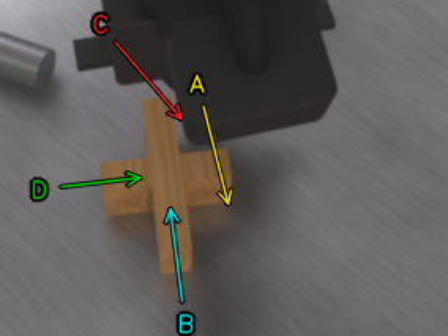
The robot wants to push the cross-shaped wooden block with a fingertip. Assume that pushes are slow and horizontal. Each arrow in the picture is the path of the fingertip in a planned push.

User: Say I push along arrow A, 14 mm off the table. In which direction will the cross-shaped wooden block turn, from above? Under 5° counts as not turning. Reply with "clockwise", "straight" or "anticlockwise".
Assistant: clockwise
